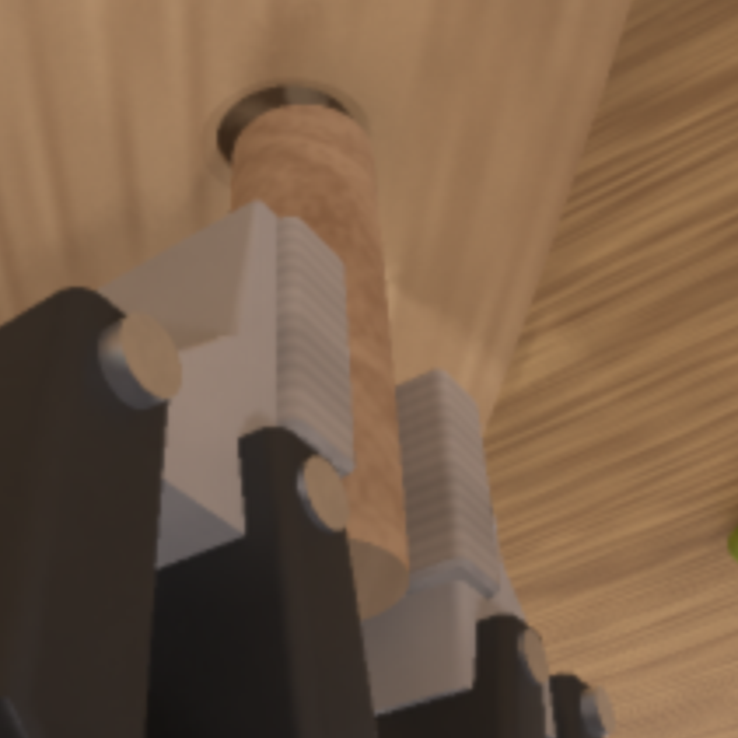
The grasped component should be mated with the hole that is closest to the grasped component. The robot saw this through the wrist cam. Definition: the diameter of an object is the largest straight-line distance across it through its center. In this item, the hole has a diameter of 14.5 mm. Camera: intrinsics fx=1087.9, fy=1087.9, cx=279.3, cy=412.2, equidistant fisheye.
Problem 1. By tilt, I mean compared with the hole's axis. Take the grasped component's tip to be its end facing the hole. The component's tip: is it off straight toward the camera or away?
Away, by 6°.

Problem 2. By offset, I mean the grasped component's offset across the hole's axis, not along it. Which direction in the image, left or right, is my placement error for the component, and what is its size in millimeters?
Right, 2 mm

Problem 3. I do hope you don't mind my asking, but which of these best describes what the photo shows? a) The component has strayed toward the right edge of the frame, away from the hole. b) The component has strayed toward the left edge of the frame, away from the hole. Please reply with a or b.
a

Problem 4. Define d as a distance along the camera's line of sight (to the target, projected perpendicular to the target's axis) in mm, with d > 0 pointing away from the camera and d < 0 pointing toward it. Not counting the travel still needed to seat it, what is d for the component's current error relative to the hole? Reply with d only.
-1

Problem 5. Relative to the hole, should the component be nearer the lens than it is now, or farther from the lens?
Farther
